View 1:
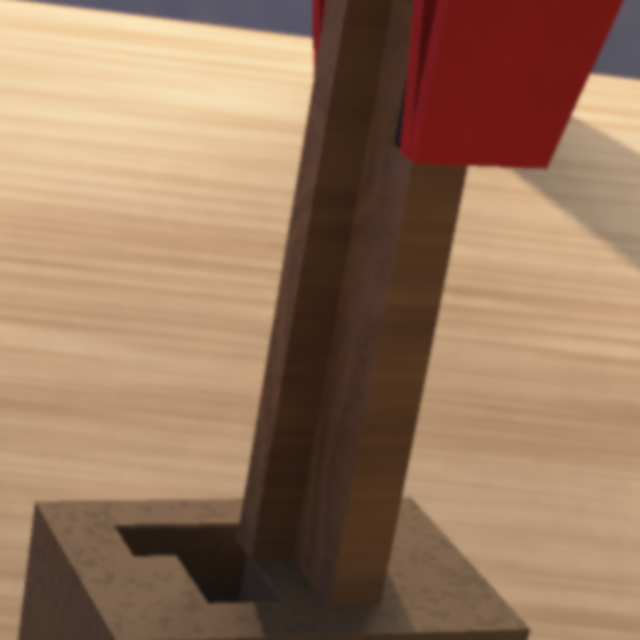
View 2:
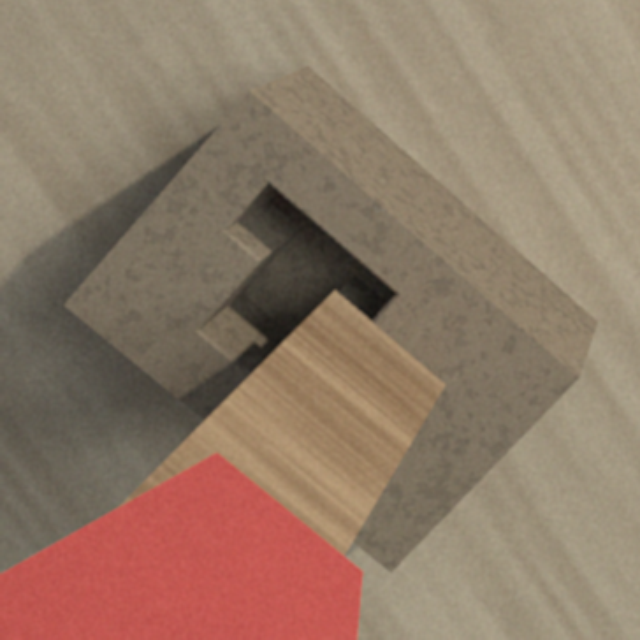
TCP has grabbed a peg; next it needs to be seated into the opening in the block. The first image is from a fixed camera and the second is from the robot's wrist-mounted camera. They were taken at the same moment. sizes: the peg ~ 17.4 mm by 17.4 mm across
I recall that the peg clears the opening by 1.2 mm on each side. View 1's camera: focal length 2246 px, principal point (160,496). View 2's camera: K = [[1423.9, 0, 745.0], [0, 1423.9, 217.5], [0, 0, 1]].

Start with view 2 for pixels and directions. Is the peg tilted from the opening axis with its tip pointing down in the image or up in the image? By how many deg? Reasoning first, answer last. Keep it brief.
Tip at (344,387)
20 mm back along its center line: (294,451)
If it were straight, that would be at (294,451)
The difference has a component of 0.0 px up in the image
At about 8.67 px/mm, that's 0.0 / 8.67 = 0.0 mm
Its back end leans asin(0.0 / 20) = 0° that way
=> 0 degrees
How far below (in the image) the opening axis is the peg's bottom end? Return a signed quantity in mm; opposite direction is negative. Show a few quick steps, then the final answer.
Tip at (344,387), opening at (279,297)
Gap along the axis ≈ 0.1 mm
Pushed straight in, it lands at (345,387)
Its miss has a component of 89.4 px down in the image
Scale that way ≈ 7.9 px/mm
Offset = 89.4 / 7.9 = 11.3 mm
=> 11.3
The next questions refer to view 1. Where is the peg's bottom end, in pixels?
(327,571)
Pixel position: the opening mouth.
(218,561)
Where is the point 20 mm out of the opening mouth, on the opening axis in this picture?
(243,408)
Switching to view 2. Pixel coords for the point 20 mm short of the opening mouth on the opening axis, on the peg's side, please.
(219,351)
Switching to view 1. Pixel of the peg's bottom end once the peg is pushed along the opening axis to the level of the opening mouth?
(327,572)
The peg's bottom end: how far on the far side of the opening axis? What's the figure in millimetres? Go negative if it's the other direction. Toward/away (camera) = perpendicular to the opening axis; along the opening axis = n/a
2.4
